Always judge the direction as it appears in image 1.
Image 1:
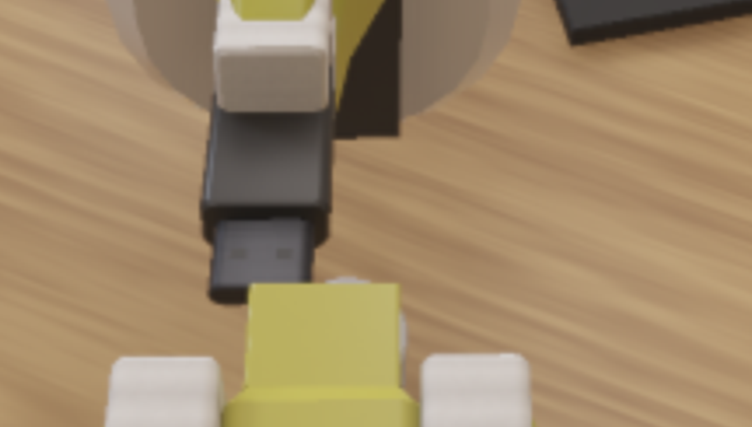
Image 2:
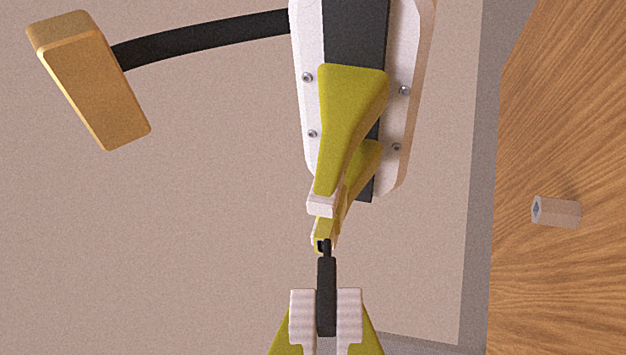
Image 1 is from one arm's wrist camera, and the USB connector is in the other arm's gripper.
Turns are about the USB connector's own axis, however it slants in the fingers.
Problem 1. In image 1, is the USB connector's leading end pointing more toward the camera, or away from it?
toward
